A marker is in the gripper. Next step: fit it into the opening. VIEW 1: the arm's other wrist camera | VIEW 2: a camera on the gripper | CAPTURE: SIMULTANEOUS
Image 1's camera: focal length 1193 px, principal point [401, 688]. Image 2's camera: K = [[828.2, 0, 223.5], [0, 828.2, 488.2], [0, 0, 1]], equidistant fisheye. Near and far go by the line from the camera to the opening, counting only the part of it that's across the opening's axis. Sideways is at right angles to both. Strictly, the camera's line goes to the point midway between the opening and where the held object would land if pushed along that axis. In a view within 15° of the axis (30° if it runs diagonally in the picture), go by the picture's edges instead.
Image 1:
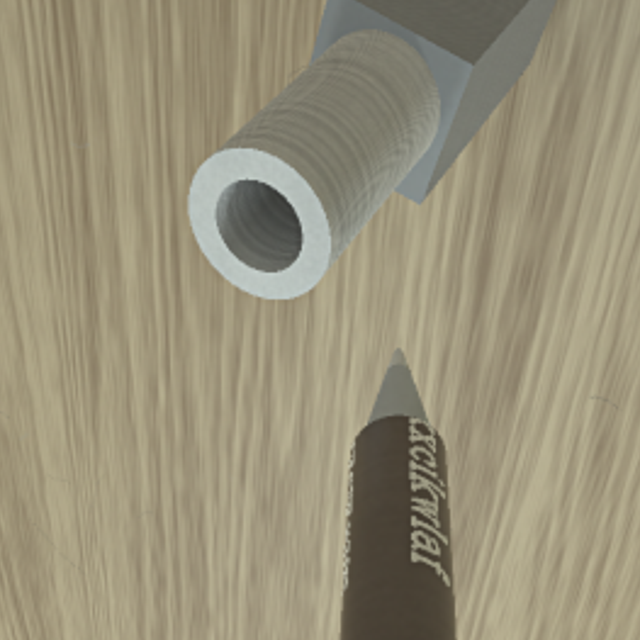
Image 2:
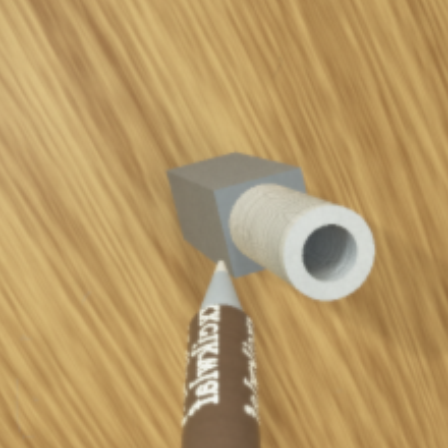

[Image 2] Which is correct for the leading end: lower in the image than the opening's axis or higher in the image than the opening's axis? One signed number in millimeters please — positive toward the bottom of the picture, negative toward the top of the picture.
14.4
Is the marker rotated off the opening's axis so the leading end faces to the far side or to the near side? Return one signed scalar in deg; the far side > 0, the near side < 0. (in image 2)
4
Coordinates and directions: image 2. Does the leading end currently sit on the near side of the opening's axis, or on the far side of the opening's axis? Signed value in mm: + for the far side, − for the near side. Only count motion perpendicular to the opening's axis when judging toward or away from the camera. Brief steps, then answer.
Image 2: leading end at [221, 262], opening at [330, 253]
Image 1: leading end at [398, 352], opening at [258, 227]
Let g be the gap along the axis, d the offset away from image 2's camera, and s the offset downward in image 2
s ≈ 14.4 mm
In image 2 it looks -20.2 mm out along the axis: 0.41 g + 0.91 d - 0.08 s = -20.2
In image 1 it looks -2.4 mm out along the axis: 0.61 g - 0.3 d - 0.74 s = -2.4
Solving: g = 2.7 mm, d = -22.1 mm
So: -22.1
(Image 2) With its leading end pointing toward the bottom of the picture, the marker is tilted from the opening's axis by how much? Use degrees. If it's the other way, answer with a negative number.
-21
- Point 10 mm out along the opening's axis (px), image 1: [228, 259]
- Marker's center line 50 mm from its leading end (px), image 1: [398, 554]
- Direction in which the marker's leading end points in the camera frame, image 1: [0.00, -0.68, 0.74]
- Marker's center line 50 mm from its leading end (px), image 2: [221, 398]
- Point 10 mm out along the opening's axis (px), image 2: [346, 261]
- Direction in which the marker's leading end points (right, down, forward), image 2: [0.00, -0.68, 0.74]
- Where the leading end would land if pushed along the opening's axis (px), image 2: [218, 260]
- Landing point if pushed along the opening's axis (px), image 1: [404, 343]
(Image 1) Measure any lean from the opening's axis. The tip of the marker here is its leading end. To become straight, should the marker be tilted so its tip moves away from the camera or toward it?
It should be tilted so its tip moves toward the camera.
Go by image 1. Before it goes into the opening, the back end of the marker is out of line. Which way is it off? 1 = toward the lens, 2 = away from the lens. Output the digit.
1
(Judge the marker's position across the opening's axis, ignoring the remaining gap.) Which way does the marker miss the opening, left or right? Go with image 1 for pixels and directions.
right
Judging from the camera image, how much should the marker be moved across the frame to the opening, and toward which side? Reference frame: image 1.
26.3 mm toward the left
